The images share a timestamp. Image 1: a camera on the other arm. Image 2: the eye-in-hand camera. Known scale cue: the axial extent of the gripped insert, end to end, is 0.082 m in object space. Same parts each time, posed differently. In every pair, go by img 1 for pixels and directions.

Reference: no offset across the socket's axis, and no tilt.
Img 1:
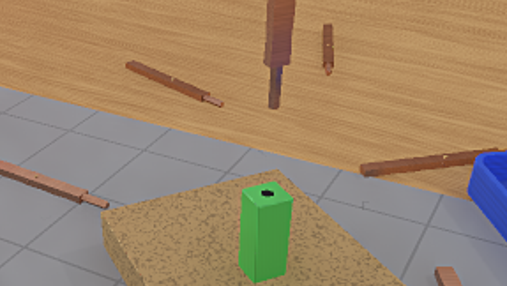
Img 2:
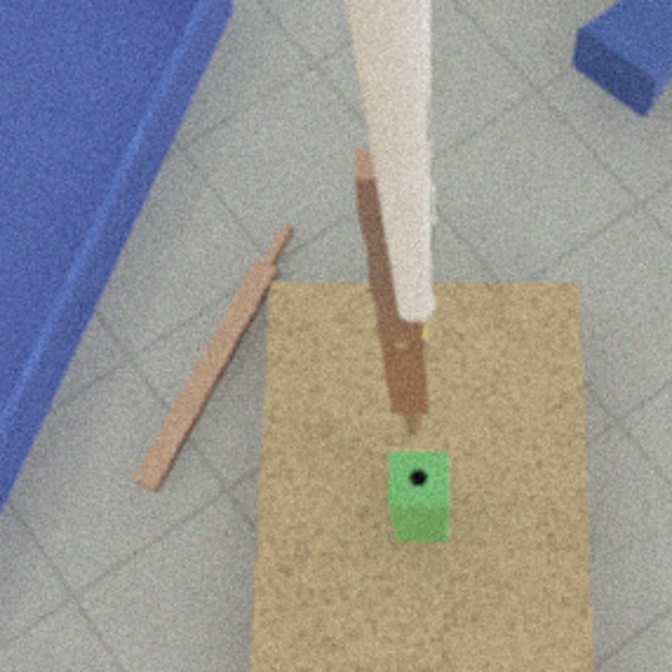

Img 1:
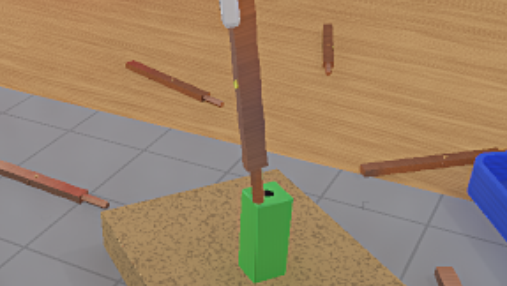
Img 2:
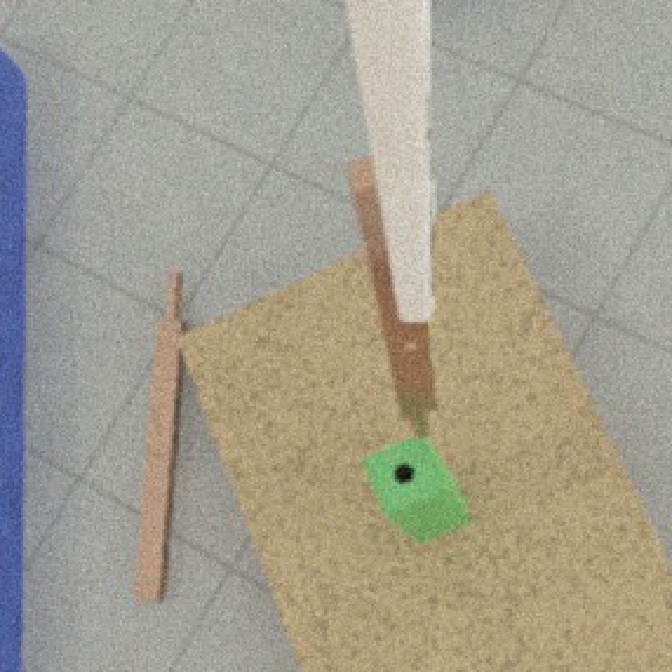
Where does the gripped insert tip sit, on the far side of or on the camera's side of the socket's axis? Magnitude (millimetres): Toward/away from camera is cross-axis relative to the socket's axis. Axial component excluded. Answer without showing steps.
8 mm to the camera's side
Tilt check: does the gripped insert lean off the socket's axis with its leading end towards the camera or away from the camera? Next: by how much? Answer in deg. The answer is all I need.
5° away

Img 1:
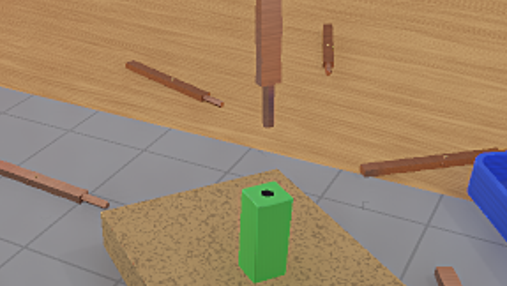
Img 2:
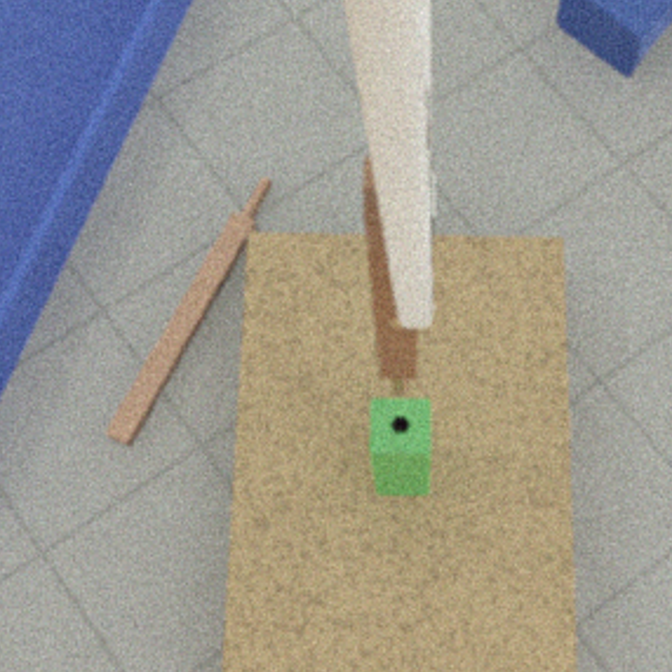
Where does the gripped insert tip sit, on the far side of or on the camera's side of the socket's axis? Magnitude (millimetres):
1 mm to the far side
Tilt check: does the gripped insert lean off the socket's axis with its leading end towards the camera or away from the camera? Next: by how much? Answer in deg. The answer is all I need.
5° towards
